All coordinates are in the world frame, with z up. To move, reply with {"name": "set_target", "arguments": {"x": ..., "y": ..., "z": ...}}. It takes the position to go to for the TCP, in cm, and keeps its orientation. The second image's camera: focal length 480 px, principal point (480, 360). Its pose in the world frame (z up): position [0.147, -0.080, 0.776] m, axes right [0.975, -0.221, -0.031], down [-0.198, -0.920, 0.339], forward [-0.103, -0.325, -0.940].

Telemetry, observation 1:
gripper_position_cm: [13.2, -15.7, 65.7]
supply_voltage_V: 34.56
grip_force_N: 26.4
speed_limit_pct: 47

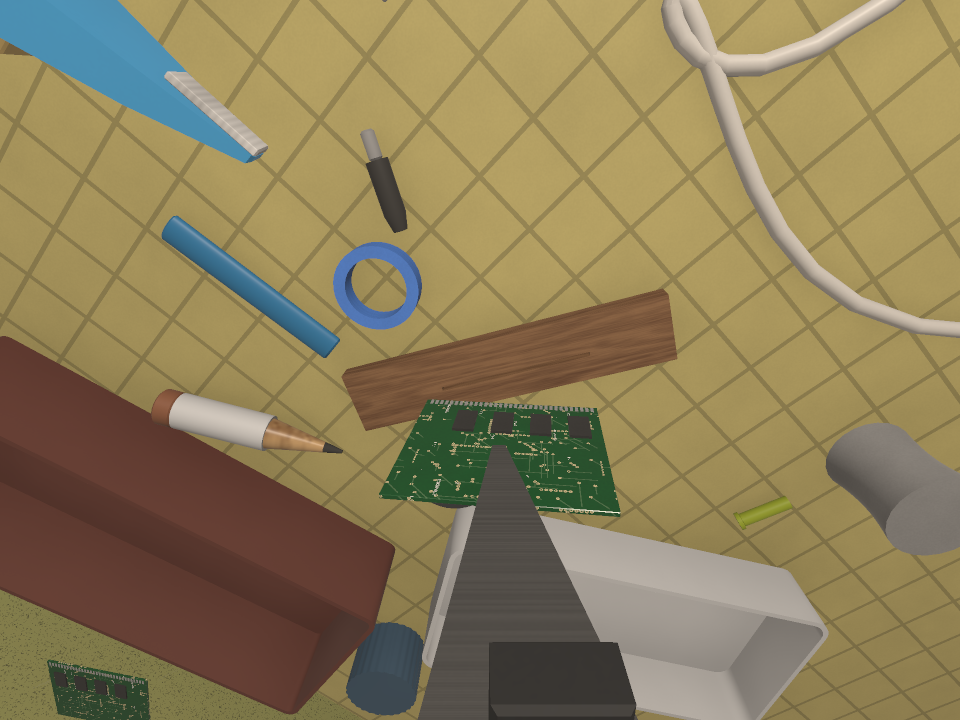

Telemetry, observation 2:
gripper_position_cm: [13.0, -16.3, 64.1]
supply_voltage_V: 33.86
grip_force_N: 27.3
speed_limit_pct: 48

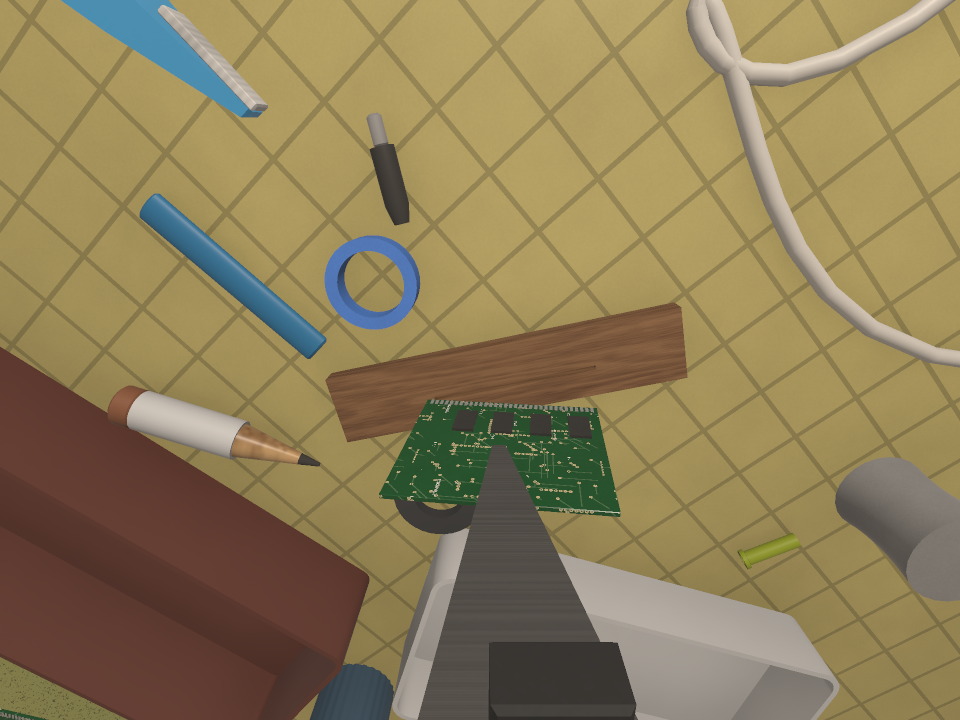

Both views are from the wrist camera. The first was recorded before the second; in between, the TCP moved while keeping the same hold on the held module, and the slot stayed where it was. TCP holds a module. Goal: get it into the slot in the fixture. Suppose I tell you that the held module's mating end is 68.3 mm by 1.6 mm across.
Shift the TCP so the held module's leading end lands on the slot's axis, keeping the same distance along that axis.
{"name": "set_target", "arguments": {"x": 13.3, "y": -15.8, "z": 64.1}}
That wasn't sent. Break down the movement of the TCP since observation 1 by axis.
[-0.2, -0.6, -1.6]
